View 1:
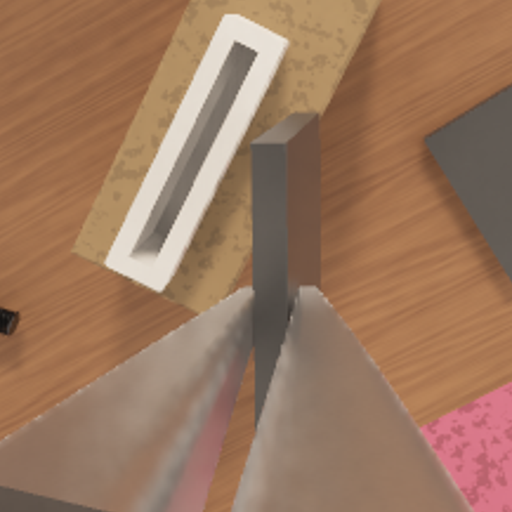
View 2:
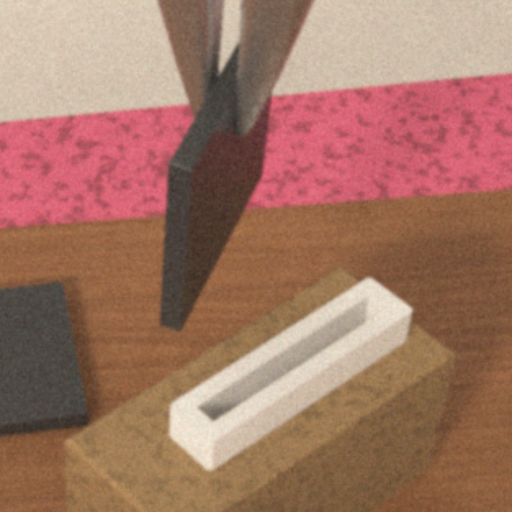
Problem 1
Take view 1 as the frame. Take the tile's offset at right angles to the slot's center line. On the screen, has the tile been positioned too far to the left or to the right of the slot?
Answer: It has been positioned too far to the right.
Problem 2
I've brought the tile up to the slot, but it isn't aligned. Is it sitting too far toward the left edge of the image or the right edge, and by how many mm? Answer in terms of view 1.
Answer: The right edge, 28.0 mm
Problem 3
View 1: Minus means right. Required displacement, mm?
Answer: 28.0 mm
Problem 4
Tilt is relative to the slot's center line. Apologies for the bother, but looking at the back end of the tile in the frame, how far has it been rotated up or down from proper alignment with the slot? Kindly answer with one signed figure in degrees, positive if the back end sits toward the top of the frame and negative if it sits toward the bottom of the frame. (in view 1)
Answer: +3°
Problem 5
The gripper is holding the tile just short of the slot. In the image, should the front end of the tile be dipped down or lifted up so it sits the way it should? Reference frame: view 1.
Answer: up
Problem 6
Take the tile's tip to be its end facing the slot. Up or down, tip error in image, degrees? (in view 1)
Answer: Down 3°
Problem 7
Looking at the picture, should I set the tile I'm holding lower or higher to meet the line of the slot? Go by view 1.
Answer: higher
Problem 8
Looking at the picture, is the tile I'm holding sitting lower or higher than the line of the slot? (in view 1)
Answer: lower
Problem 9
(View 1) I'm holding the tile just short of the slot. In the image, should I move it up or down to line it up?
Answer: up
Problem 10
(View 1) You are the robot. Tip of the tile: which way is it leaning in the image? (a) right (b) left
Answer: a
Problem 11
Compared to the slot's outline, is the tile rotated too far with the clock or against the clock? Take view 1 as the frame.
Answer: against
